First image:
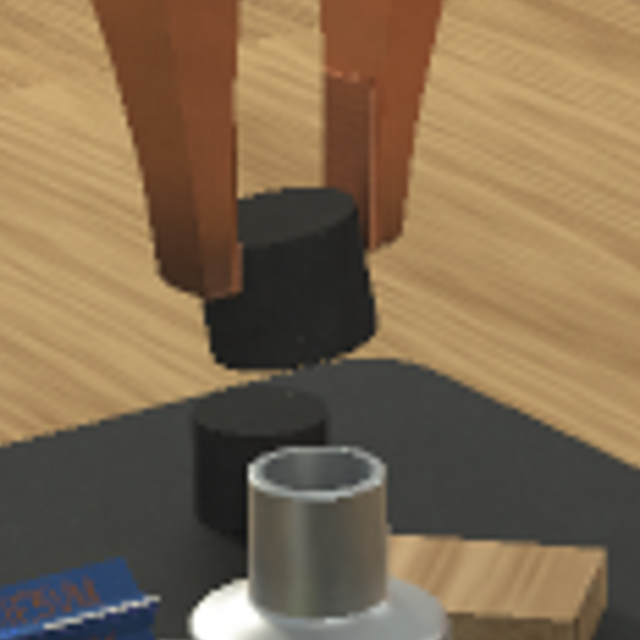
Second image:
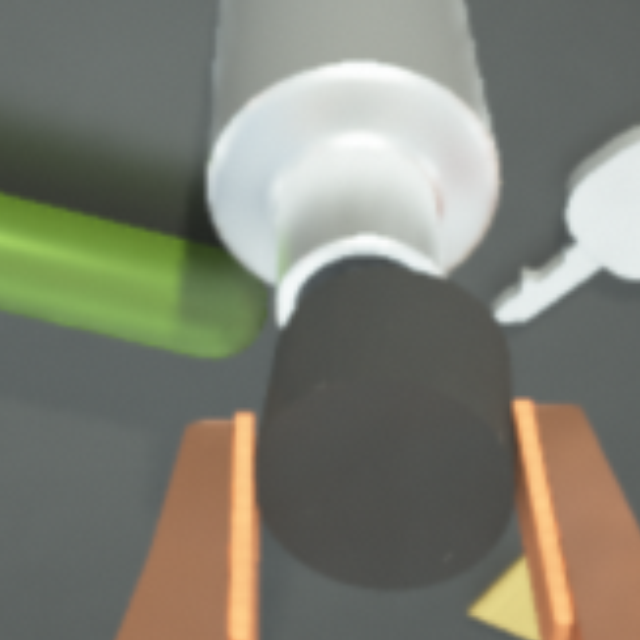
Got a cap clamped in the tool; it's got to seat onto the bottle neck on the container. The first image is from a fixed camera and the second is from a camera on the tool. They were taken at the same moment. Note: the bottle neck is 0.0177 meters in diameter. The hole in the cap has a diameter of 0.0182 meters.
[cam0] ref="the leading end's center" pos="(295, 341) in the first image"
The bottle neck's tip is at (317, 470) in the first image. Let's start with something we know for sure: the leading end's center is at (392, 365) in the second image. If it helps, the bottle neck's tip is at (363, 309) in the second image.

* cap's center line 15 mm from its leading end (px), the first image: (274, 230)
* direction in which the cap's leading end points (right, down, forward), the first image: [0.17, 0.95, 0.26]
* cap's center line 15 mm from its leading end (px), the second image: (383, 473)
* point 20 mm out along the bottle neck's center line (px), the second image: (374, 455)
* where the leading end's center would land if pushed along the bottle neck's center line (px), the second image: (382, 260)
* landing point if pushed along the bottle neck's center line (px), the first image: (296, 453)
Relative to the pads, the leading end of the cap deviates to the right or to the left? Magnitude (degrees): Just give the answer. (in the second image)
right, 6.5°
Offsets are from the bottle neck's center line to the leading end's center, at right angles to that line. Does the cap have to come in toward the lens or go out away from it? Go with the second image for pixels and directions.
out
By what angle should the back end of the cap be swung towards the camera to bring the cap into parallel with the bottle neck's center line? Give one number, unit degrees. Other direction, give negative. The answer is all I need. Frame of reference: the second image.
-7.1
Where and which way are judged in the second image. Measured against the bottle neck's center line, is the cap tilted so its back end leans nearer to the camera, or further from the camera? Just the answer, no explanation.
nearer
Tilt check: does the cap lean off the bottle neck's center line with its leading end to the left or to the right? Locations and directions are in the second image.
right
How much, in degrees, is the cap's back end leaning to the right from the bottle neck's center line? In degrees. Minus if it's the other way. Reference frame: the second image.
-6.2
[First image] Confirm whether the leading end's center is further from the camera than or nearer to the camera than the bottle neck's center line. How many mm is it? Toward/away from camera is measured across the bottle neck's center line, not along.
further, 6.0 mm
